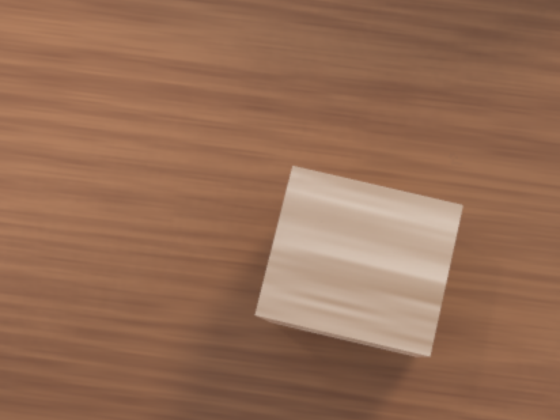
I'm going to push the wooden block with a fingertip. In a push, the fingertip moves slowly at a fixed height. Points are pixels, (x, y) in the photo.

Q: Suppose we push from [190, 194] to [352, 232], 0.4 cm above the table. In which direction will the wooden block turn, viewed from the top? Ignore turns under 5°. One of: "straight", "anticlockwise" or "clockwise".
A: clockwise
